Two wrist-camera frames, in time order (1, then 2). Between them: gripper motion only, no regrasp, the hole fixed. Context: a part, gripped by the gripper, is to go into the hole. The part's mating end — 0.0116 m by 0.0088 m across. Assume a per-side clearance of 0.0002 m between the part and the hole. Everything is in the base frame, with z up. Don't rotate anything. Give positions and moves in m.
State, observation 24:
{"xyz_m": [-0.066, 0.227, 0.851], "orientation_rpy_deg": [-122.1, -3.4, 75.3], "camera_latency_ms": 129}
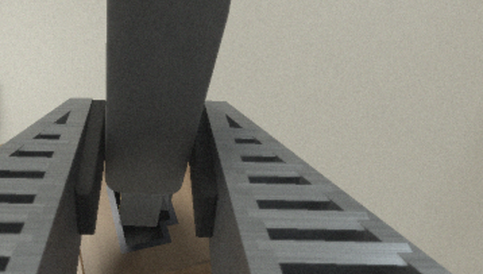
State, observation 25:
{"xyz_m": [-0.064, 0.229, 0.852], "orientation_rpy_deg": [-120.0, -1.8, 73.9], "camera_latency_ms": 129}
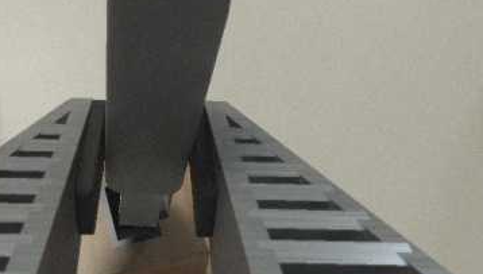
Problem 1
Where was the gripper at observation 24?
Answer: [-0.066, 0.227, 0.851]
